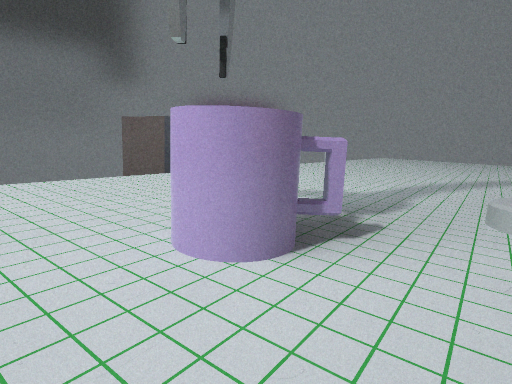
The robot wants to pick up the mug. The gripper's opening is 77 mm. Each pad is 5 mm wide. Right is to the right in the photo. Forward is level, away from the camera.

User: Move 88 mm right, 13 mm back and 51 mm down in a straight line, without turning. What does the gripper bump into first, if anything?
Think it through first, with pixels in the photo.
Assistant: Path of the gripper's tip: (206, 64) to (354, 159)
Height above the table: 105 mm to 54 mm
Nothing is in the way.
Answer: Nothing
